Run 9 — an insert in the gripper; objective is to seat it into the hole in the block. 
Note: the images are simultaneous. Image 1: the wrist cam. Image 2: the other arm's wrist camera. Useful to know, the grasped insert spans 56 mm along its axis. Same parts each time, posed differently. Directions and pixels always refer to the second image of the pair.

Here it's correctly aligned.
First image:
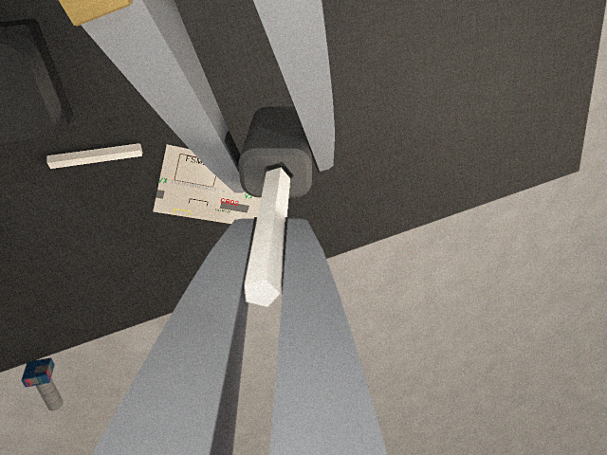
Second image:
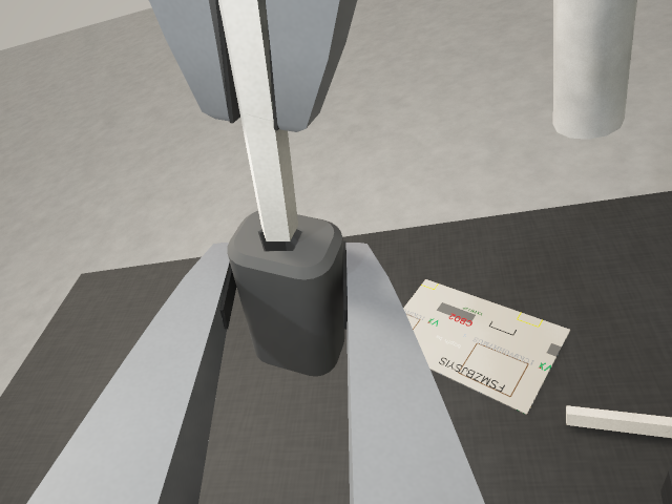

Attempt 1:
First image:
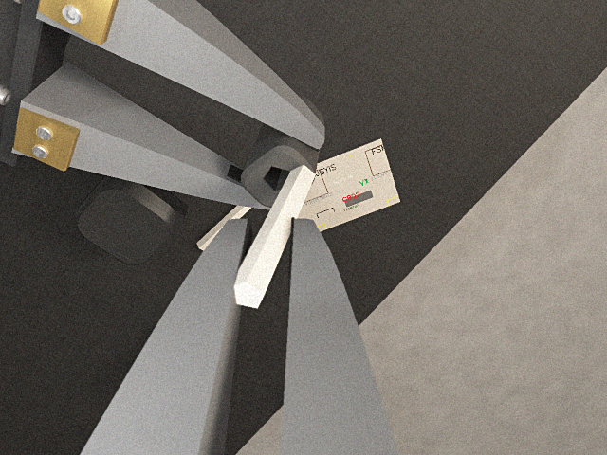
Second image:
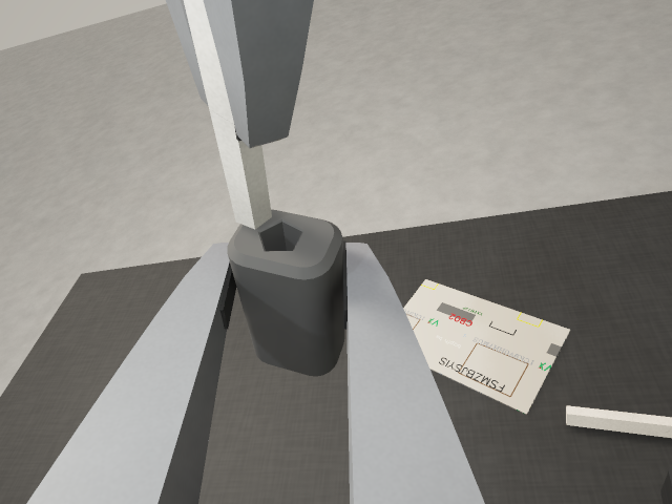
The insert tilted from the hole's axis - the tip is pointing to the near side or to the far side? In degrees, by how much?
far side, 7°
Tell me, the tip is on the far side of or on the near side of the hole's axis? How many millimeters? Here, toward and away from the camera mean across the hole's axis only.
far side, 7 mm
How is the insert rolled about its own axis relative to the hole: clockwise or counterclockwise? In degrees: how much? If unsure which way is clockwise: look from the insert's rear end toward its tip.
clockwise, 26°
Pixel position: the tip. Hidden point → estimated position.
(253, 215)
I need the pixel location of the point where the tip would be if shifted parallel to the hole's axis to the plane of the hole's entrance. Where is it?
(254, 218)
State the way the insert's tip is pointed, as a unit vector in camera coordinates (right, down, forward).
[-0.01, 0.60, 0.80]

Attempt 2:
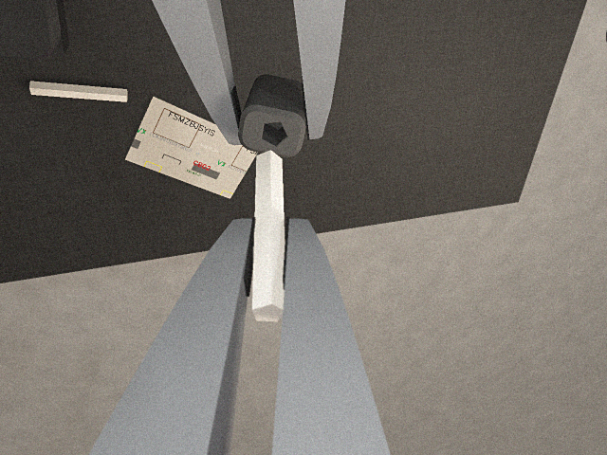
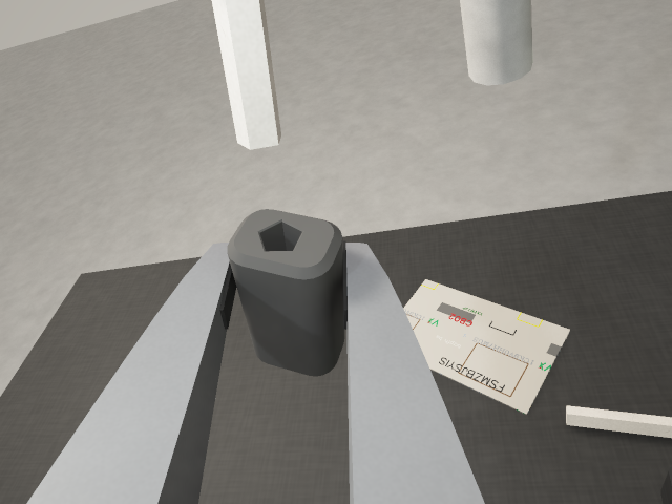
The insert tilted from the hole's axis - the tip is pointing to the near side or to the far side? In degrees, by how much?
near side, 15°
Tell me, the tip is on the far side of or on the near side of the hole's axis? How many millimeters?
near side, 1 mm
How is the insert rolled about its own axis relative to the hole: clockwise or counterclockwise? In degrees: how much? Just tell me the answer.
counterclockwise, 18°
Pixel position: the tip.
(261, 141)
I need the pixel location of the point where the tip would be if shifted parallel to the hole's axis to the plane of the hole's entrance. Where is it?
(277, 241)
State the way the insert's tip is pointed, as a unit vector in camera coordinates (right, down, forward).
[0.07, 0.85, 0.52]

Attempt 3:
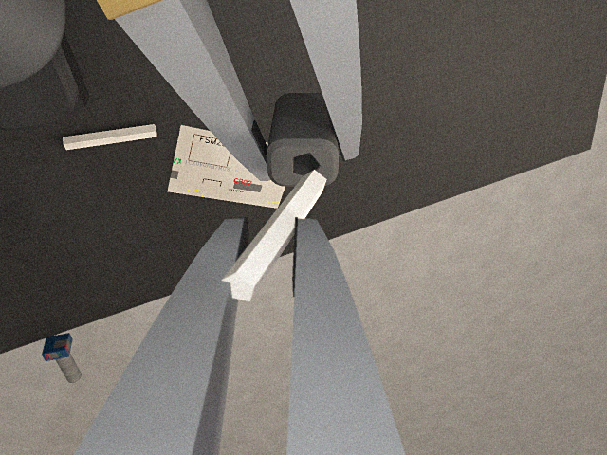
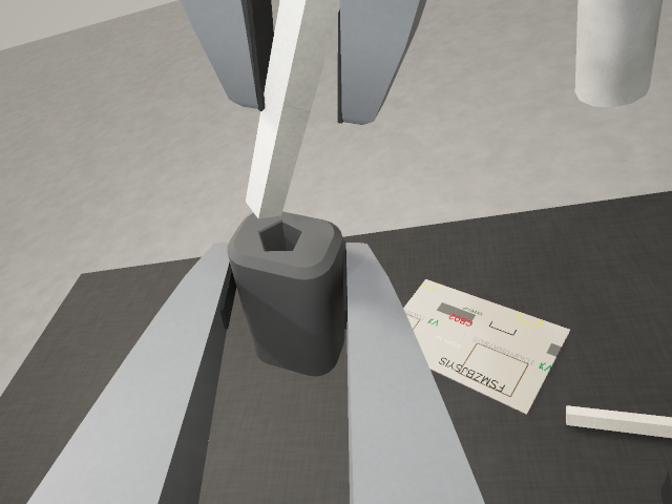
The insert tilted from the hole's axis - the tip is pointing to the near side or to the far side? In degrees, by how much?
far side, 13°
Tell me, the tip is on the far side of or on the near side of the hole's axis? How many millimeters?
far side, 3 mm
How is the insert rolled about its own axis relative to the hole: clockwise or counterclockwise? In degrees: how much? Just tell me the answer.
counterclockwise, 20°
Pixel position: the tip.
(265, 204)
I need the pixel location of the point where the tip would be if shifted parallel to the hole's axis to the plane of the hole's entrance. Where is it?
(269, 228)
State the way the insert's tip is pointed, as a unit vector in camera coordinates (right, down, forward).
[-0.25, 0.53, 0.81]

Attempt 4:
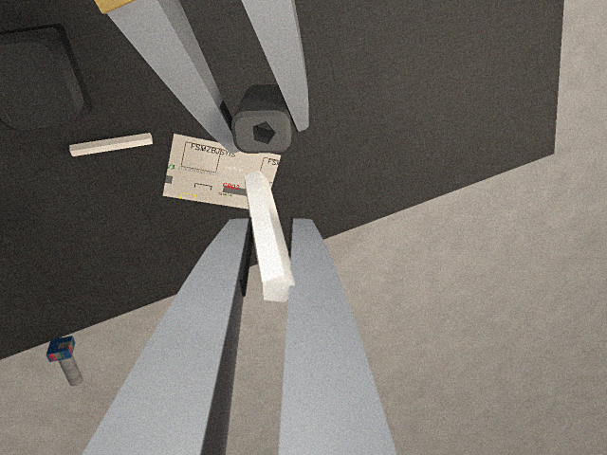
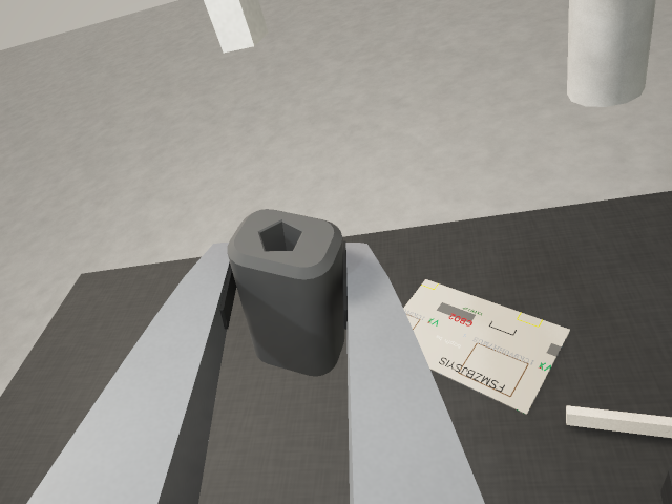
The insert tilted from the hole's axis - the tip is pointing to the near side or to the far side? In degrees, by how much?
near side, 6°
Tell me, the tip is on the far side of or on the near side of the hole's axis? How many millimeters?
far side, 1 mm
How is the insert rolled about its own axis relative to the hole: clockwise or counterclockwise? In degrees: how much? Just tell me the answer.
clockwise, 2°
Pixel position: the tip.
(242, 41)
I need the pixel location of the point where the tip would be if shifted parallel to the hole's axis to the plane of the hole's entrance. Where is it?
(274, 233)
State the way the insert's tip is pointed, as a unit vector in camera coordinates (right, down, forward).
[0.22, 0.72, 0.66]
